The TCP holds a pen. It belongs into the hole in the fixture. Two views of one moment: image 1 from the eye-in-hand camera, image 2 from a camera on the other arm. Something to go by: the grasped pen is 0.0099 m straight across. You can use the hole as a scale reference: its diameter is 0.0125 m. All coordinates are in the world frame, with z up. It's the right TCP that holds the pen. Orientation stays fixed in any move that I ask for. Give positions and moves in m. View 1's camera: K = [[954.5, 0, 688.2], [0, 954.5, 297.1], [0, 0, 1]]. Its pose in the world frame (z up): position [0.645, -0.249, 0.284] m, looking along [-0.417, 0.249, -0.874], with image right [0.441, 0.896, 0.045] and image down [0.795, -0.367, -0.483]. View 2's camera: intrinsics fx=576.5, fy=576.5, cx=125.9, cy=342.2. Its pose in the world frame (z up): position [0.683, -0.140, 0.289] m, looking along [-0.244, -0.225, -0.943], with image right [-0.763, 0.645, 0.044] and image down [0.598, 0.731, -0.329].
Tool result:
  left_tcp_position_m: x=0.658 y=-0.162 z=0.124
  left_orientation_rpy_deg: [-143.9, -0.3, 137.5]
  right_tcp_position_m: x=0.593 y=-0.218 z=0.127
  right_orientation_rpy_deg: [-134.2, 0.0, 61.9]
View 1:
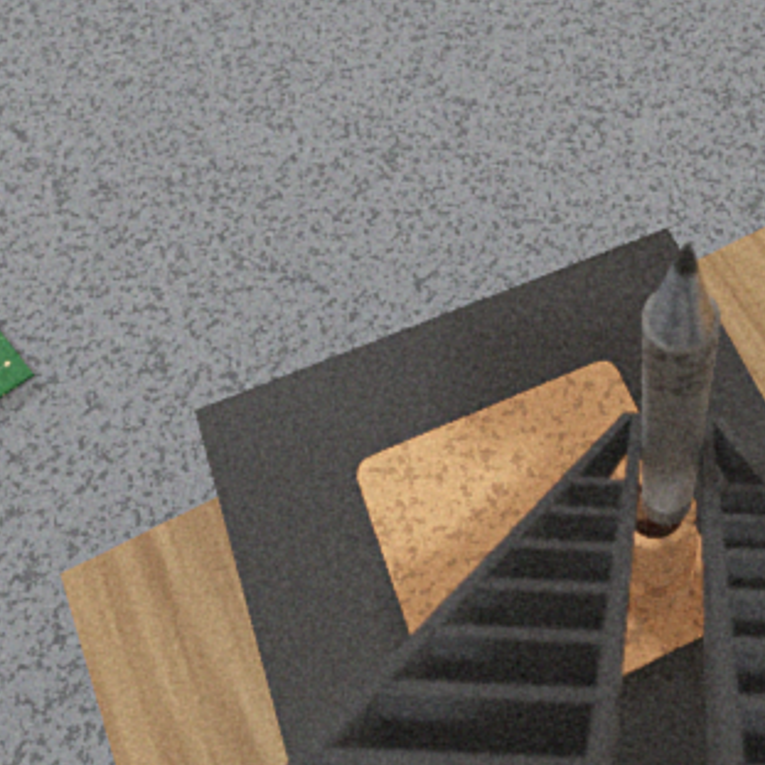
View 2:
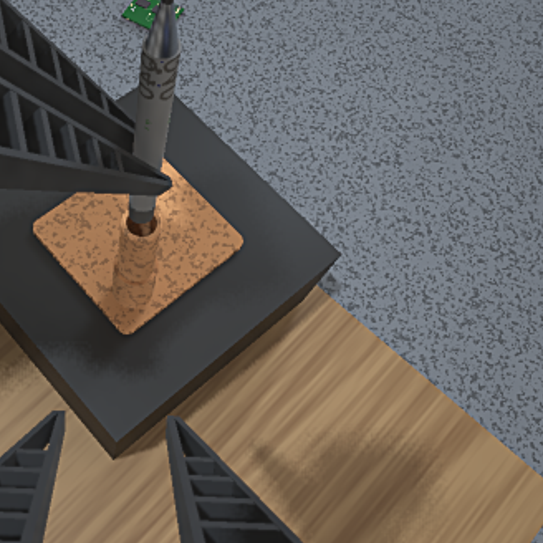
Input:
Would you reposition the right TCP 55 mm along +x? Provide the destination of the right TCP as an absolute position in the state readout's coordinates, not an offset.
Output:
x=0.648 y=-0.218 z=0.127

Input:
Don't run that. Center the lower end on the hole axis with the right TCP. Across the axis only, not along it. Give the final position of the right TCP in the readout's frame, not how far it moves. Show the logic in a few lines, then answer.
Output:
Now at x=0.593 y=-0.218 z=0.127
Move by x=-0.002 y=-0.001 z=0.000
x: 0.593 - 0.002 = 0.591
y: -0.218 - 0.001 = -0.219
z: 0.127 + 0.000 = 0.127
=> x=0.591 y=-0.219 z=0.127
